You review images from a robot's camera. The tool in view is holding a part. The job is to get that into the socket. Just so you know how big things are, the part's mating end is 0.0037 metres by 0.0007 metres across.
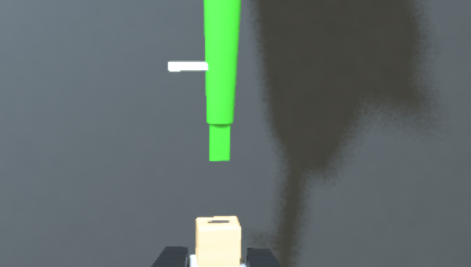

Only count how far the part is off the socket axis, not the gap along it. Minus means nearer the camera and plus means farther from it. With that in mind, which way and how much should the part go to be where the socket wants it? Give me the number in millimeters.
-1.2 mm
